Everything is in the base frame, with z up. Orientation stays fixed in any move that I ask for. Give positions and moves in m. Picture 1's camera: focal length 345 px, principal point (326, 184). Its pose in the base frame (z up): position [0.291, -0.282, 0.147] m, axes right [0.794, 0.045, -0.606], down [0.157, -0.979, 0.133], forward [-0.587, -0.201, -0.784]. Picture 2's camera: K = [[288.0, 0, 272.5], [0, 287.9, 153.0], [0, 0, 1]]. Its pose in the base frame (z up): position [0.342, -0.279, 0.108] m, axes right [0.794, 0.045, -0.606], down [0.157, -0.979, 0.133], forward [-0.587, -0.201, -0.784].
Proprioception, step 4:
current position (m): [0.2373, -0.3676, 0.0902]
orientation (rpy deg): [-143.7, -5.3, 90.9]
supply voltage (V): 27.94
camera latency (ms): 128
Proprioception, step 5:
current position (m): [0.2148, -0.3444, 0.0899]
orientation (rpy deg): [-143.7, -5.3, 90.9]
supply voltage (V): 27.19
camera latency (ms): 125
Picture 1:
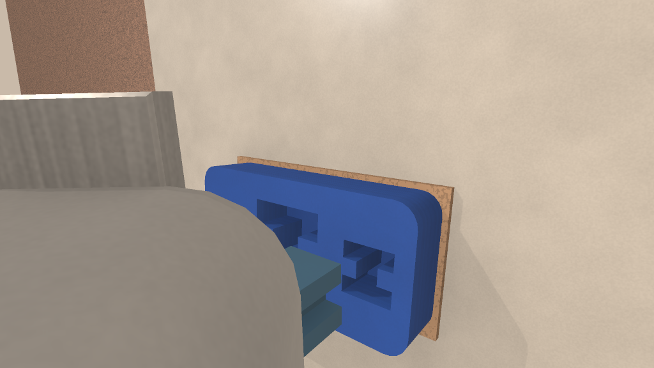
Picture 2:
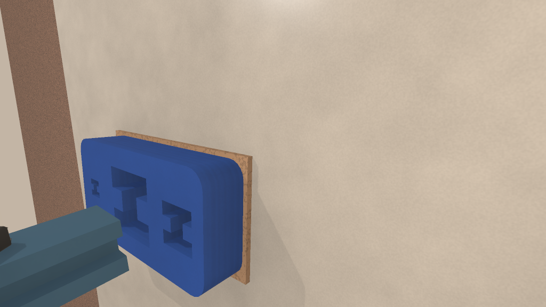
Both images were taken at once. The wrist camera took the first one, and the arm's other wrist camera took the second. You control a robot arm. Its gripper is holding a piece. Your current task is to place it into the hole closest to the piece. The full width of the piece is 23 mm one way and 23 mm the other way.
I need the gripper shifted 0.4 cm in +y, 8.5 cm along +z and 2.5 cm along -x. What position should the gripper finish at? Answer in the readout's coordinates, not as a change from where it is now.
[0.1898, -0.3404, 0.1749]
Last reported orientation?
[-143.7, -5.3, 90.9]
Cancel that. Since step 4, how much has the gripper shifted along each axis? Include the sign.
[-0.0225, 0.0232, -0.0003]
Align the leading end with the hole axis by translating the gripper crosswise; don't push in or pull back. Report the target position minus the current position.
[0.0044, -0.0051, 0.0000]
